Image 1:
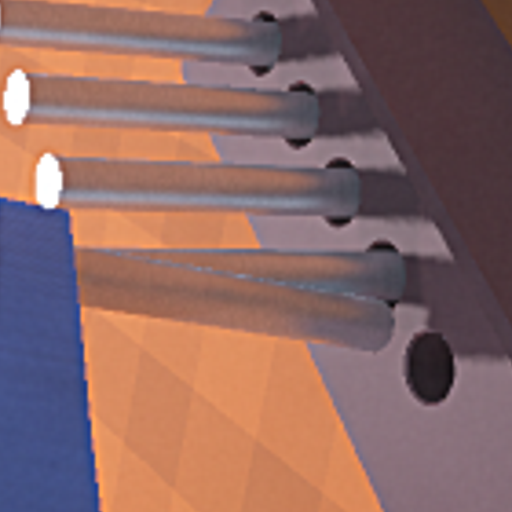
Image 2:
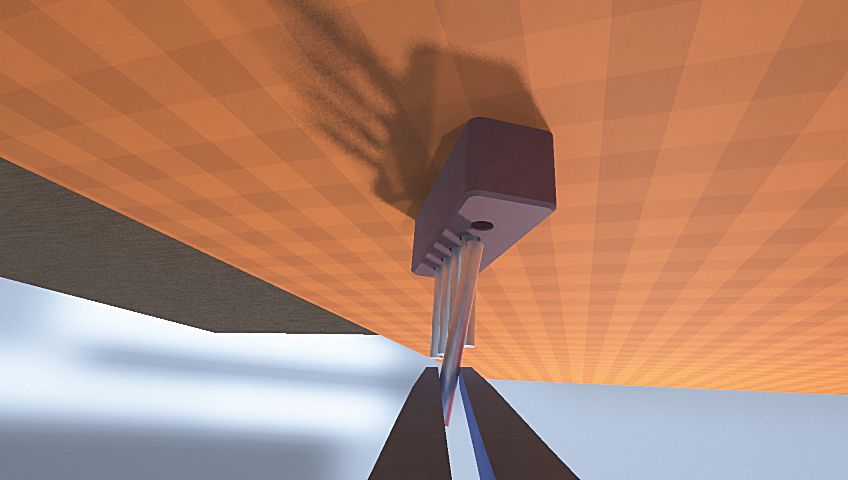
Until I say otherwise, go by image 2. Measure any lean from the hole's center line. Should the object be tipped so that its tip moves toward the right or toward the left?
Its tip should move toward the left.

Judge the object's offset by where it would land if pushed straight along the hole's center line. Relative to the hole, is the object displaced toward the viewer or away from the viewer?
Away from the viewer

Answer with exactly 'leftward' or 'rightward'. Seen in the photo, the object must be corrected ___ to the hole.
rightward

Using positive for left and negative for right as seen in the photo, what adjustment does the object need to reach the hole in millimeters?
-1.8 mm
